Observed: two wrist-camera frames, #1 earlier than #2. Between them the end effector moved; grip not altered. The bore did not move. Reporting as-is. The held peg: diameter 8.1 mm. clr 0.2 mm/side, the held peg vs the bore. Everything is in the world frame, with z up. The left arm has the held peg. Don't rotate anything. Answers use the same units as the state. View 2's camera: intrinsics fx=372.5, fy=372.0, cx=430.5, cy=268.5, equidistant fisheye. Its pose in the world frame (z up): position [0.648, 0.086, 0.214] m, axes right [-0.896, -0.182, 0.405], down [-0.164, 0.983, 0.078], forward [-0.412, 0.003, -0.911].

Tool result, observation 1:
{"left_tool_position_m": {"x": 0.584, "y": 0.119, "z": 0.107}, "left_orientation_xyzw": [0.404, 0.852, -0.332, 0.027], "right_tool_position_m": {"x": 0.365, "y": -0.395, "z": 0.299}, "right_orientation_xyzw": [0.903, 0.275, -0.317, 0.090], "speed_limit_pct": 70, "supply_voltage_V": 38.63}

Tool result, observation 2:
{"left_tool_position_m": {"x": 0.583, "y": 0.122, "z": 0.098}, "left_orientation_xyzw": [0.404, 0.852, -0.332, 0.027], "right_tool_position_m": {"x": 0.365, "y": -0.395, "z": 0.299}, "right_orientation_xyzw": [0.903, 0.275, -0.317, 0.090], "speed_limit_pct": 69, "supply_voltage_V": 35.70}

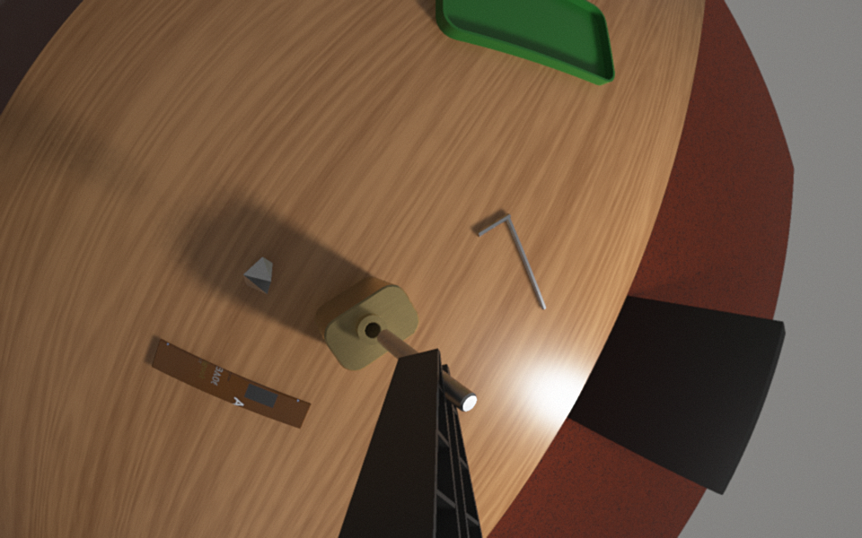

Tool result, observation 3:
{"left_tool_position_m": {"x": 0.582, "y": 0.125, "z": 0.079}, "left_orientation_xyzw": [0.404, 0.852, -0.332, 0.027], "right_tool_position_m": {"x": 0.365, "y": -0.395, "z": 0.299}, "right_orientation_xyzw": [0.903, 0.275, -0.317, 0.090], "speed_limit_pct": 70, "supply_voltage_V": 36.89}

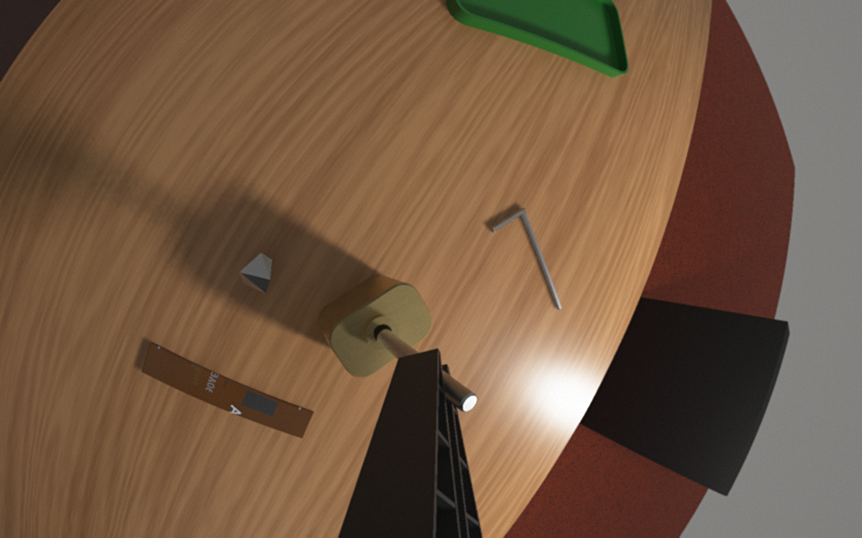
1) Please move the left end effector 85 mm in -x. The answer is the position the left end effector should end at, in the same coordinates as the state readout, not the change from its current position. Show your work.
Now at {"x": 0.582, "y": 0.125, "z": 0.079}
Move by {"x": -0.085, "y": 0.000, "z": 0.000}
x: 0.582 - 0.085 = 0.497
y: 0.125 + 0.000 = 0.125
z: 0.079 + 0.000 = 0.079
Answer: {"x": 0.497, "y": 0.125, "z": 0.079}
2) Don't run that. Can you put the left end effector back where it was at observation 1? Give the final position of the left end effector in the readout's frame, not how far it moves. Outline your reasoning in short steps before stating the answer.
Now at {"x": 0.582, "y": 0.125, "z": 0.079}
Move by {"x": 0.002, "y": -0.006, "z": 0.028}
x: 0.582 + 0.002 = 0.584
y: 0.125 - 0.006 = 0.119
z: 0.079 + 0.028 = 0.107
Answer: {"x": 0.584, "y": 0.119, "z": 0.107}
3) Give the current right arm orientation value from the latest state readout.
[0.903, 0.275, -0.317, 0.090]
